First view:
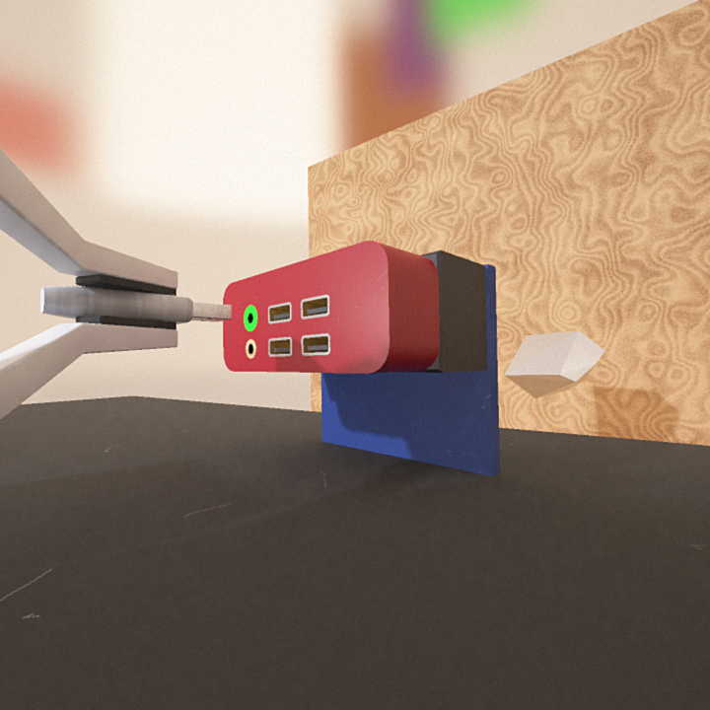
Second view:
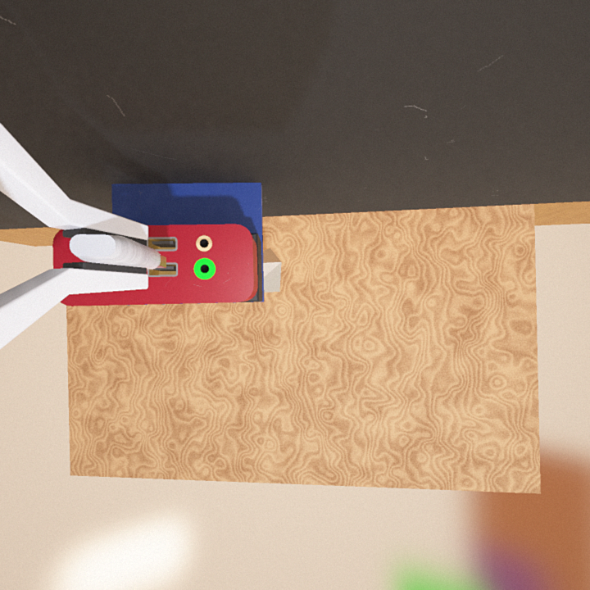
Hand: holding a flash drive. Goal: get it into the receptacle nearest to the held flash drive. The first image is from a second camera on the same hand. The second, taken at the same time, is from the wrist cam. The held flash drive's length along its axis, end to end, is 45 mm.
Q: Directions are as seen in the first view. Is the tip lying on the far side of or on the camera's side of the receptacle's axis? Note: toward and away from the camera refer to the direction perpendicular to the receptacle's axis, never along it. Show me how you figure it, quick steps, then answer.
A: The first view: tip at (224, 314), receptacle at (279, 313)
The second view: tip at (151, 262), receptacle at (162, 269)
Let g be the gap along the axis, d the offset away from the first view's camera, and s the offset downward in the first view
s ≈ 1.8 mm
In the first view it looks 17.3 mm out along the axis: 0.83 g + 0.56 d = 17.3
In the second view it looks 4.7 mm out along the axis: 0.35 g - 0.93 d + 0.08 s = 4.7
Solving: g = 19.3 mm, d = 2.3 mm
=> far side
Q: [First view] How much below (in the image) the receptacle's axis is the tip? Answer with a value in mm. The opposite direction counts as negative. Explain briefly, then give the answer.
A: Tip at (224, 314), receptacle at (279, 313)
Gap along the axis ≈ 19.3 mm
Pushed straight in, it lands at (275, 318)
Its miss has a component of 5.1 px down in the image
Scale that way ≈ 2.85 px/mm
Offset = 5.1 / 2.85 = 1.8 mm
=> 1.8
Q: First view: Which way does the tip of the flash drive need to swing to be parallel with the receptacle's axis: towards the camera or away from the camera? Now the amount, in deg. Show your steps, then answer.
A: Tip at (224, 314)
30 mm back along its center line: (115, 305)
If it were straight, that would be at (117, 305)
The difference has a component of 2.1 px away from the camera
At about 1.06 px/mm, that's 2.1 / 1.06 = 2.0 mm
Its back end leans asin(2.0 / 30) = 4° that way, so its tip points towards the camera
=> 4 deg away
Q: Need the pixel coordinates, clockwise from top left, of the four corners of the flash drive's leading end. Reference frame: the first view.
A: (216, 308), (232, 305), (232, 319), (216, 322)
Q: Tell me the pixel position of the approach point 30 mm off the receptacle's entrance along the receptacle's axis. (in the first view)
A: (194, 305)
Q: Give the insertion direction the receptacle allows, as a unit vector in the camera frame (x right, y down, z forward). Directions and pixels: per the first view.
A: [0.70, 0.00, 0.71]
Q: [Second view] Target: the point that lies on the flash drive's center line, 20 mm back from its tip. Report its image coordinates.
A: (131, 256)
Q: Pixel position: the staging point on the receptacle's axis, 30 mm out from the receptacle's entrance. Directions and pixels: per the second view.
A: (132, 263)
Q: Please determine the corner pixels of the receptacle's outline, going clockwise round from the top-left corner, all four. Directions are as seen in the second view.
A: (148, 264), (176, 264), (176, 274), (149, 275)
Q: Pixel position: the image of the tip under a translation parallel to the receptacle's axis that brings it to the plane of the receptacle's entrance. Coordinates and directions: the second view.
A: (168, 266)
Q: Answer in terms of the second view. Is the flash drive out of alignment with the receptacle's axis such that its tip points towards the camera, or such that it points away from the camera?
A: away
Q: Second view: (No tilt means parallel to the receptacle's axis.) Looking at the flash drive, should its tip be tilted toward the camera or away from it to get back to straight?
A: toward
